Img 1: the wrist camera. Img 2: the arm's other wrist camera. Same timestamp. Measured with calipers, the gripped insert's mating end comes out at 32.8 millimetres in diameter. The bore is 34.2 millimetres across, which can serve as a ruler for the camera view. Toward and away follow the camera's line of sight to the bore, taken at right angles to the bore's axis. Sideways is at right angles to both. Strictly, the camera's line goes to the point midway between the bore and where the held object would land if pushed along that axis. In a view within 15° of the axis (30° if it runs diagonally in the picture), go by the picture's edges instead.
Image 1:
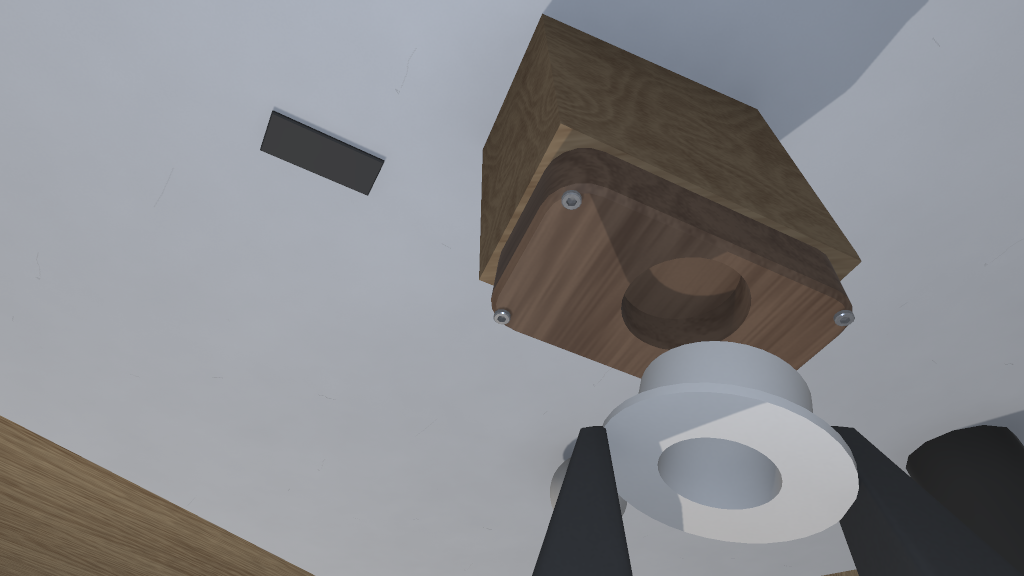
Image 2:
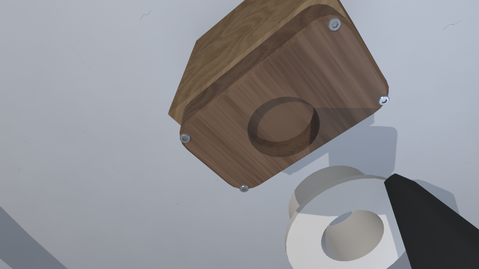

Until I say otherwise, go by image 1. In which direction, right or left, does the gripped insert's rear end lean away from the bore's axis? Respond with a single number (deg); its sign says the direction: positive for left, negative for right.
11

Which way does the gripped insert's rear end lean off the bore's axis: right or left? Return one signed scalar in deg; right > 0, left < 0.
-11

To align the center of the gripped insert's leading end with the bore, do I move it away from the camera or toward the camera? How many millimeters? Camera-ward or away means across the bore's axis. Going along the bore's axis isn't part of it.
away, 12.4 mm

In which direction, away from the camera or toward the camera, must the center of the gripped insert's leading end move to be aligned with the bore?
away
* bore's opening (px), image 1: [684, 307]
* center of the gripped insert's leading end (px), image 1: [721, 400]
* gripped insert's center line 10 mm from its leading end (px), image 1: [719, 439]
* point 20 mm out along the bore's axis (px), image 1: [694, 361]
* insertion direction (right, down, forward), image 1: [0.10, -0.65, 0.76]
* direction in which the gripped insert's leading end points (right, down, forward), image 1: [0.30, -0.62, 0.72]
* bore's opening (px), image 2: [283, 128]
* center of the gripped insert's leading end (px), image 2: [331, 203]
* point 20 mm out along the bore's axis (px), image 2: [291, 155]
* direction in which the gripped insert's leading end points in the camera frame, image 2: [-0.13, -0.42, 0.90]
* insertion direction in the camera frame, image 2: [-0.05, -0.57, 0.82]
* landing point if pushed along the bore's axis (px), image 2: [306, 138]
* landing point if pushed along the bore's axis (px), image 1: [694, 269]

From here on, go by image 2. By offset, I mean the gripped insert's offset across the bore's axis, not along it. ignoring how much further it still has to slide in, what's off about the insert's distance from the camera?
it's too far

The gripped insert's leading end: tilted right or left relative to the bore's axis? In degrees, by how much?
left, 8°

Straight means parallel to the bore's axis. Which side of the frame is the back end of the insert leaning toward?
Right
